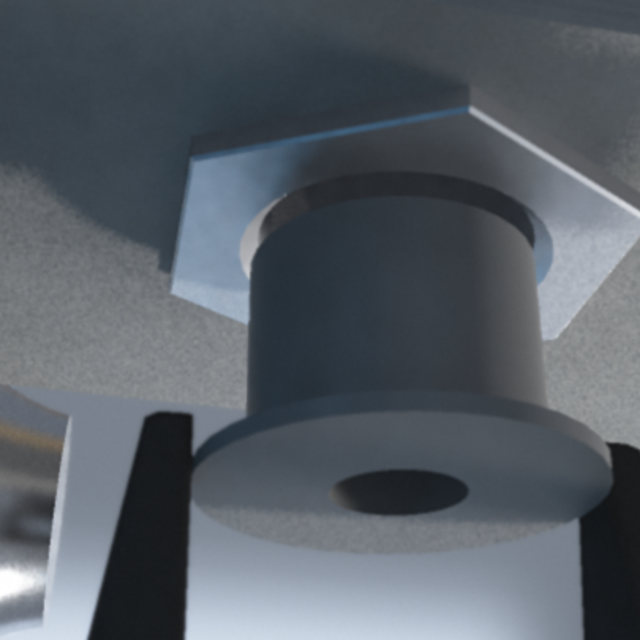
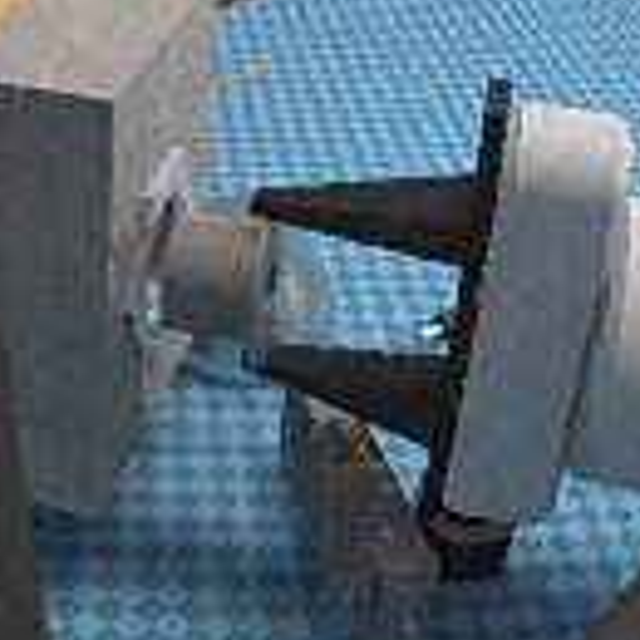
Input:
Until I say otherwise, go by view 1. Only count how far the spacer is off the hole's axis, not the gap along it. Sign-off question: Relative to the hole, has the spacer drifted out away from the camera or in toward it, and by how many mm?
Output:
In toward the camera, 4.4 mm
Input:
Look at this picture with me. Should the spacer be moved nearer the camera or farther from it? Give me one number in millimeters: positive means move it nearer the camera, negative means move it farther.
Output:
-4.4 mm
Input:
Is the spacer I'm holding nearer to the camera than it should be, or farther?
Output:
It's nearer than it should be.
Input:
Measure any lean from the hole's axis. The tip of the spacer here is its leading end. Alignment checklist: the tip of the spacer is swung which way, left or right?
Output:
left
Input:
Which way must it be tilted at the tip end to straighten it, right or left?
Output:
right
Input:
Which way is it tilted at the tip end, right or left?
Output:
left
